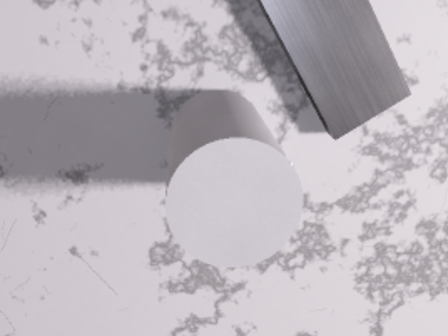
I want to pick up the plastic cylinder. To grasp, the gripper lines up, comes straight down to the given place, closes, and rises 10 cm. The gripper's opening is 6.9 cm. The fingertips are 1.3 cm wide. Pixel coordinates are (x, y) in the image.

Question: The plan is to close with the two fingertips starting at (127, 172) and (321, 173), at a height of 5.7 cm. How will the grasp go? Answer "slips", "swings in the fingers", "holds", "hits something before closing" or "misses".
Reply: holds
